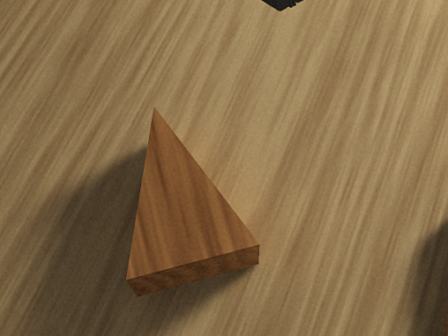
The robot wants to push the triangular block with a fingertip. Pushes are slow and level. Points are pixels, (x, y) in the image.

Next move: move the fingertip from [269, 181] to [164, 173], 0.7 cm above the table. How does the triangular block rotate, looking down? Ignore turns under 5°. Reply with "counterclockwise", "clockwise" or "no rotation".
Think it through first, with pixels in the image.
In the image, it goes mostly left.
The center of mass is at [182, 218]. Projected to the push's height, it's at [183, 222].
The push's line passes above the center of mass.
Pushing left, above the center of mass, turns it counterclockwise.
Answer: counterclockwise
